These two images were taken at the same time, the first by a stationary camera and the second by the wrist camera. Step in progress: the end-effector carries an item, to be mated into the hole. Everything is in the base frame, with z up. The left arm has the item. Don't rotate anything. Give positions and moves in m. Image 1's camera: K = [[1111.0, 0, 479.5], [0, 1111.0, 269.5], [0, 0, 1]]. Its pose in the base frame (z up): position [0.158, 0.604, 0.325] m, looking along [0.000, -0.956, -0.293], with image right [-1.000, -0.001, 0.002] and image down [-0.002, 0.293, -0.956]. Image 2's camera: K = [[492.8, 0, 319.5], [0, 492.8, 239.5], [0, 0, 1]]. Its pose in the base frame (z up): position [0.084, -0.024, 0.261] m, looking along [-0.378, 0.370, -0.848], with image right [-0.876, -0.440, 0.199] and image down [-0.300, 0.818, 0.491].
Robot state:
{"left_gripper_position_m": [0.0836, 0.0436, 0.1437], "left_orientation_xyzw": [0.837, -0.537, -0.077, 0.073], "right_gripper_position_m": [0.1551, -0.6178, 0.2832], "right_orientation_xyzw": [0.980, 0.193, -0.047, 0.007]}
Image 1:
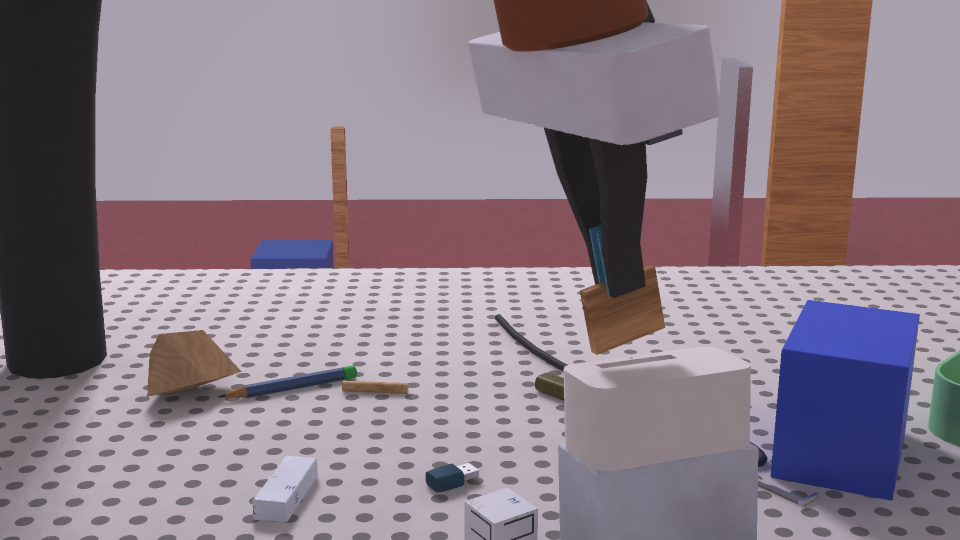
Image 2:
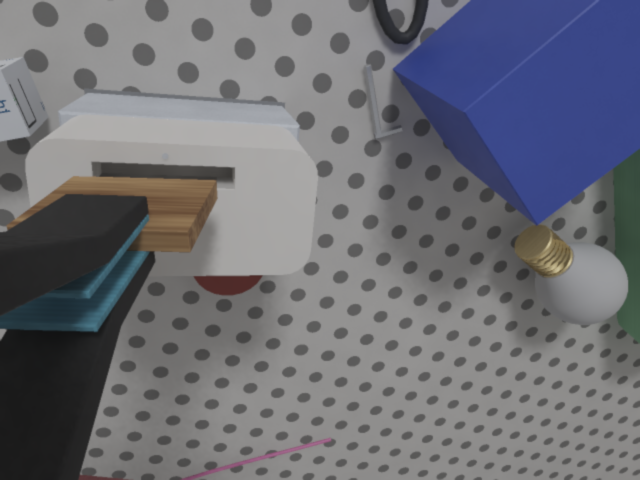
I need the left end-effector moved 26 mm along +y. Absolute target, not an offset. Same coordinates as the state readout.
[0.0836, 0.0696, 0.1437]
